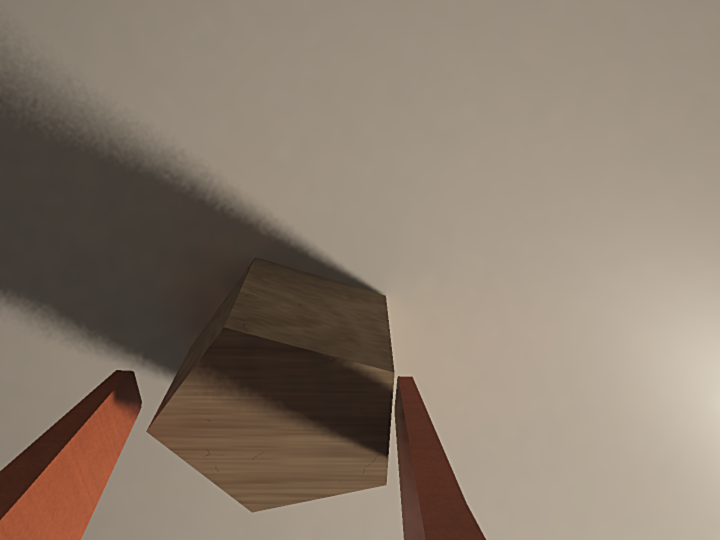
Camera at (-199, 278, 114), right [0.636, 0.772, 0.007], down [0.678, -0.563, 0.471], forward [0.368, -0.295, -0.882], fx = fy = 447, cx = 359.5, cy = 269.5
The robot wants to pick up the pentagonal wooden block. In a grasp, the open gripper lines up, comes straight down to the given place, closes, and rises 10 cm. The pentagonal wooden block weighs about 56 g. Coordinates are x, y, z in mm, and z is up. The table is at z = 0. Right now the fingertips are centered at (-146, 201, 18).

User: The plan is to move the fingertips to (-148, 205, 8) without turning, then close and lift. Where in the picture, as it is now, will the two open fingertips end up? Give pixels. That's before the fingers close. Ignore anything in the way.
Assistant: (154, 353) and (398, 359)

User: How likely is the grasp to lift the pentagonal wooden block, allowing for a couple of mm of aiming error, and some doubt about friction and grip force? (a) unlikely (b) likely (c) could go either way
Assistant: b
